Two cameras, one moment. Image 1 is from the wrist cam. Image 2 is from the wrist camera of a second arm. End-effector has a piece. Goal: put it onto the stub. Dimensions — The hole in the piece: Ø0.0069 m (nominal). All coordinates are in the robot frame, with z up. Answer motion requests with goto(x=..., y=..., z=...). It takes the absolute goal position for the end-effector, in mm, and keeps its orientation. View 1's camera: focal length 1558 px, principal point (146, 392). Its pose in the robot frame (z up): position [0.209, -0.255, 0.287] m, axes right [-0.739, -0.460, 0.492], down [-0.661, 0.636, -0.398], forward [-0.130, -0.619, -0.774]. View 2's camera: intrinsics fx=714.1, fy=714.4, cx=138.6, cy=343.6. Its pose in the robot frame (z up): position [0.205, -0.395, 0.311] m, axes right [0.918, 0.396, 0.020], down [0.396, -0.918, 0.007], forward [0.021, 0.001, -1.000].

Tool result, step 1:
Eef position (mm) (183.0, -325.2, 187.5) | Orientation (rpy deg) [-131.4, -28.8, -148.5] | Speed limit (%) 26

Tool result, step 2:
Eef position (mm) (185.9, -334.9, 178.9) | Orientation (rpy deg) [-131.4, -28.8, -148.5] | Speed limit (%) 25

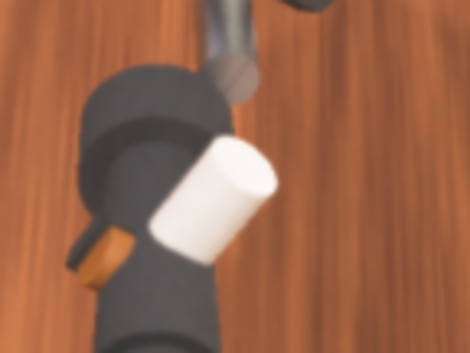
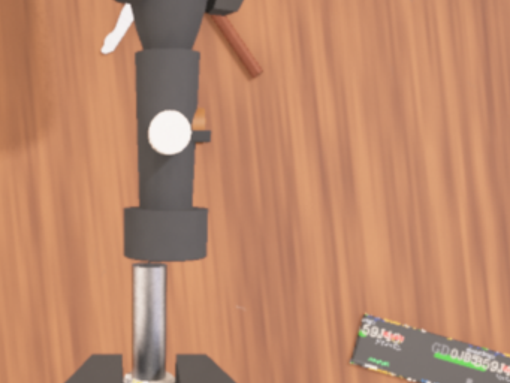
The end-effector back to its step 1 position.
goto(x=183.0, y=-325.2, z=187.5)
